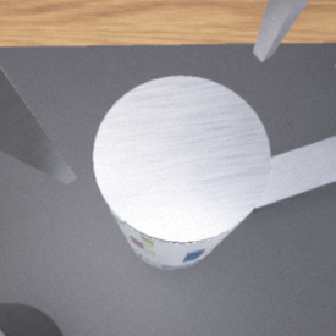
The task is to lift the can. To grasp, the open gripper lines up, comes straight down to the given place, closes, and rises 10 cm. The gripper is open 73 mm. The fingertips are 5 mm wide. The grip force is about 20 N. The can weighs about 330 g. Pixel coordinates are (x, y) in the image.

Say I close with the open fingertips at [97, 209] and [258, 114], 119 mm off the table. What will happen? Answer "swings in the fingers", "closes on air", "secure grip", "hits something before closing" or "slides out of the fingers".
secure grip
